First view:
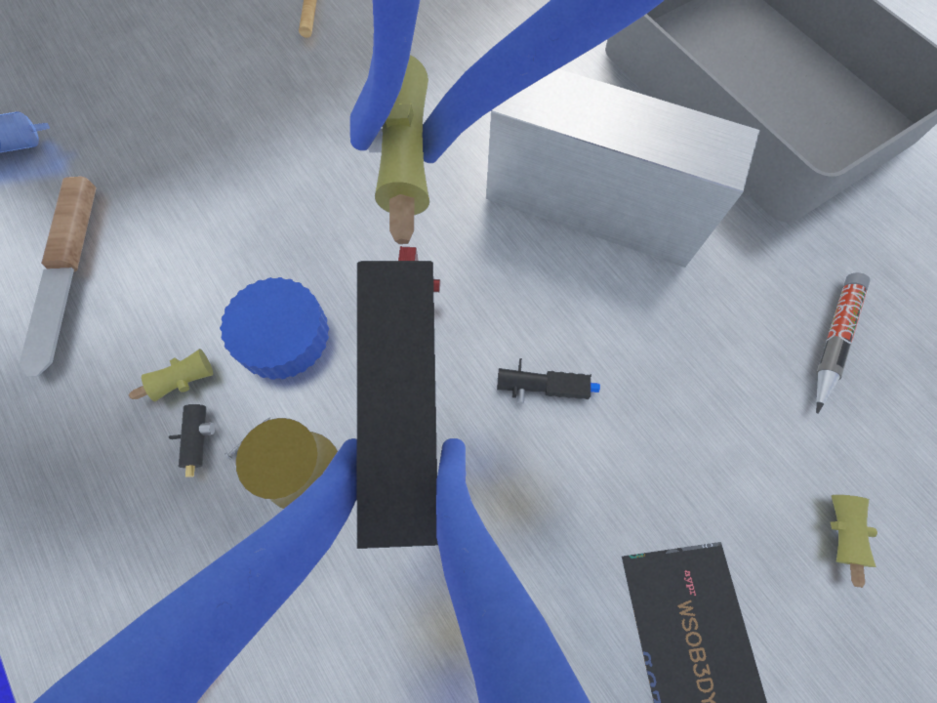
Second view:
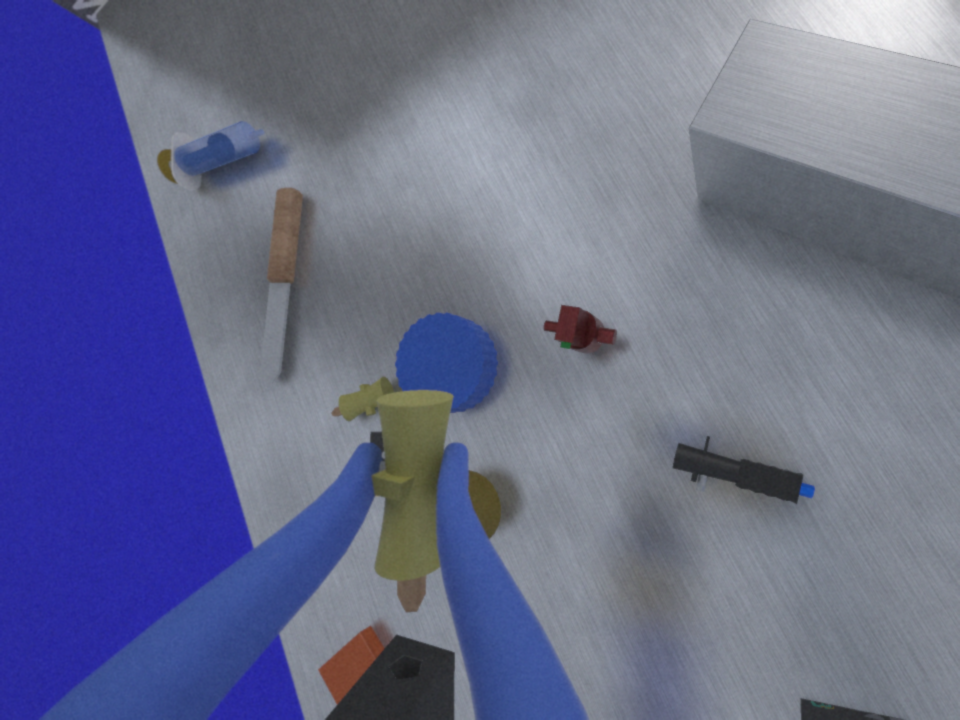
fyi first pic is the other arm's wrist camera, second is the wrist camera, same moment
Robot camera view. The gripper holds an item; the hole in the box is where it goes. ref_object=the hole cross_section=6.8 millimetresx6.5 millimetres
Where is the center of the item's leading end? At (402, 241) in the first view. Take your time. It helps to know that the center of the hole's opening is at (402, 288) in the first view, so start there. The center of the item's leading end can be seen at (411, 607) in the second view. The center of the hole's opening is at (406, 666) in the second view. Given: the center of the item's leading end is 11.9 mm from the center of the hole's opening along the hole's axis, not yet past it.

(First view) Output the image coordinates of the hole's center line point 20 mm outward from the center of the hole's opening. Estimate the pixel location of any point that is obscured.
(401, 205)

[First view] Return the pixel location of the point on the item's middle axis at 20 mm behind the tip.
(402, 164)

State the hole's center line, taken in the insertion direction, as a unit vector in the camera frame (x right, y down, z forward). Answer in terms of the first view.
[0.03, 0.99, -0.12]

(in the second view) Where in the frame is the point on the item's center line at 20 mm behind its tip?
(413, 514)

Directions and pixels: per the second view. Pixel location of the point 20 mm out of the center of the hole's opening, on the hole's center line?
(404, 577)

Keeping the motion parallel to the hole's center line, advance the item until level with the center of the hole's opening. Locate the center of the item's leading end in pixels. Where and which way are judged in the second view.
(411, 659)

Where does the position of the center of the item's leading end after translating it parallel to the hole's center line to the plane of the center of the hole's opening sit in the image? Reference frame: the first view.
(403, 290)

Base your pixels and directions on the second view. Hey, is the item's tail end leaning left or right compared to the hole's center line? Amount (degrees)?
2° right

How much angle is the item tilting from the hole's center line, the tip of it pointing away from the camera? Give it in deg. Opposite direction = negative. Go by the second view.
-3

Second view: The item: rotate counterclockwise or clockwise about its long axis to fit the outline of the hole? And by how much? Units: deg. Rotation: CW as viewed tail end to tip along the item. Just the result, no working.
6° counterclockwise

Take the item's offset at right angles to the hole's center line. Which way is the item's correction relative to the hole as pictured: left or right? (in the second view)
Left

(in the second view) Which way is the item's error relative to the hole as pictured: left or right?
Right

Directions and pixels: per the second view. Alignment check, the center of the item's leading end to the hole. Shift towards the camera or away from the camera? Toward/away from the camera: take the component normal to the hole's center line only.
Towards

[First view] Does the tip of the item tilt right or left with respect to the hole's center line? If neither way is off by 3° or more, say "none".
none
